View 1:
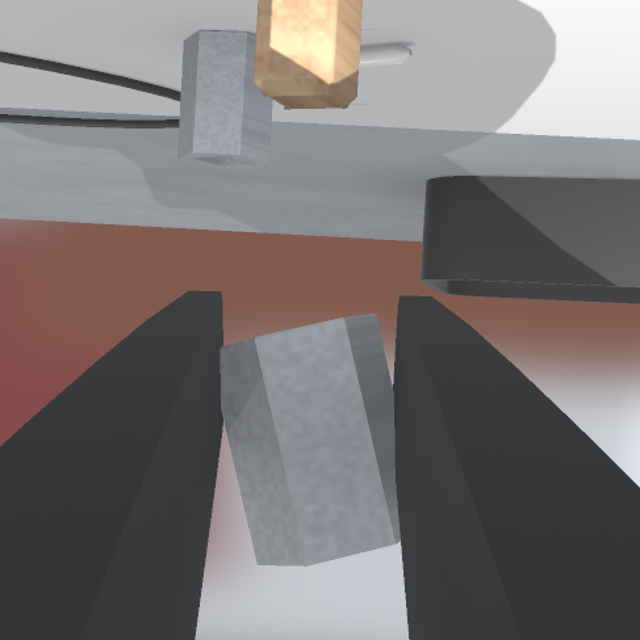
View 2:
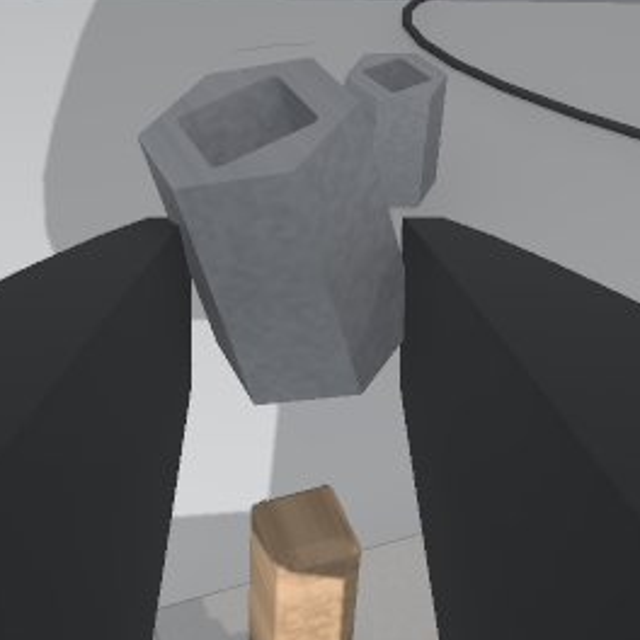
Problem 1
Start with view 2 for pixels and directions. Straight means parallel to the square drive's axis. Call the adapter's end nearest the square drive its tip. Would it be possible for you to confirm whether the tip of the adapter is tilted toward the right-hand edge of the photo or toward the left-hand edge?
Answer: It is tilted toward the right-hand edge.
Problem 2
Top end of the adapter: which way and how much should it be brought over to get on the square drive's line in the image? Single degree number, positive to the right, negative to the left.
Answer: 16°
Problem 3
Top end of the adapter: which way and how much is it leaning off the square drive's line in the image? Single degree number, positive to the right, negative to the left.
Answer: -16°
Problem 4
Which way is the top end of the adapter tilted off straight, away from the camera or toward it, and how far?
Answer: Toward the camera, 2 degrees
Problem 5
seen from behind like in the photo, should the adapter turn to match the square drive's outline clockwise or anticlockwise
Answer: clockwise
